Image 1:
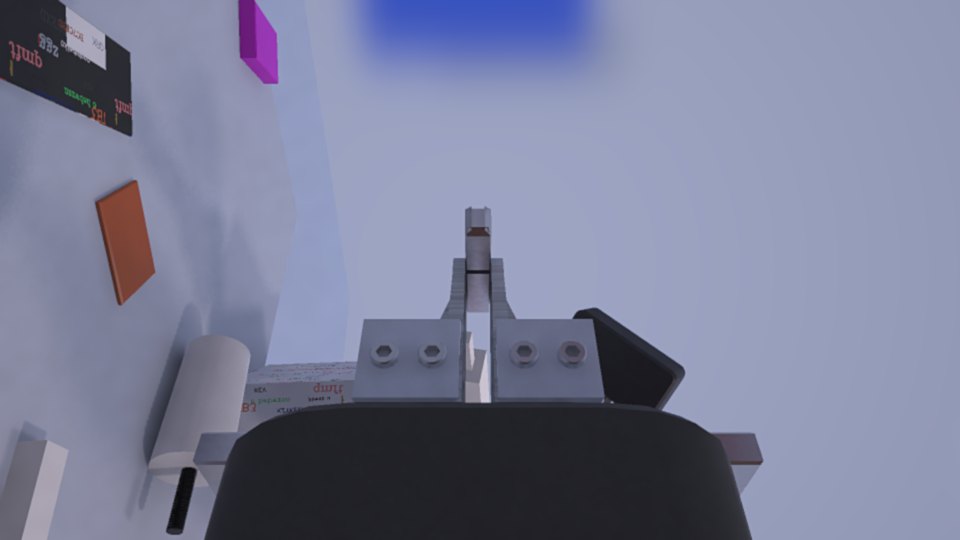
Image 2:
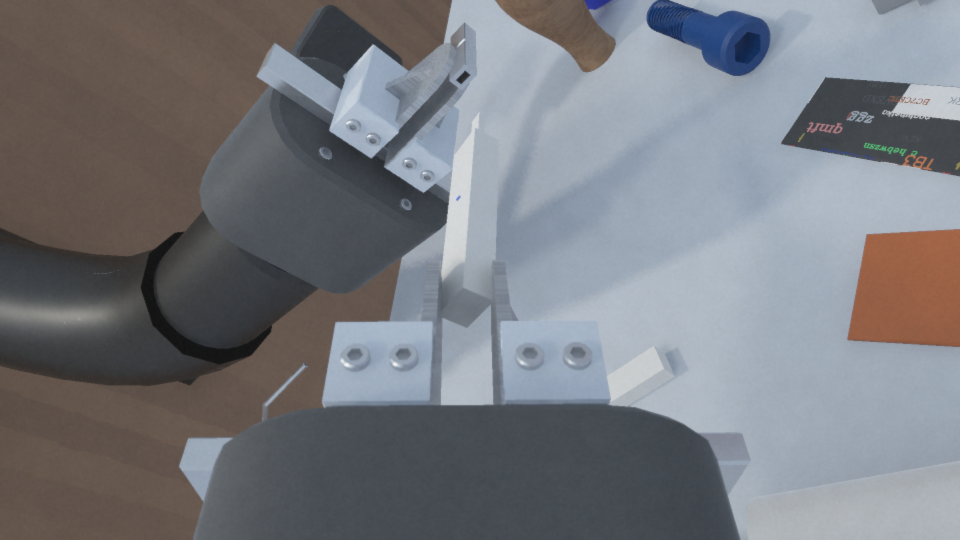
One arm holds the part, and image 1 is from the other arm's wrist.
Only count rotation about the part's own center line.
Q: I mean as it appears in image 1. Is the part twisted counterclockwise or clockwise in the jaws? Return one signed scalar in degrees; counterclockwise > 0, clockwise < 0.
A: 31.2
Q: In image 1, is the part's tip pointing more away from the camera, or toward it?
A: Toward
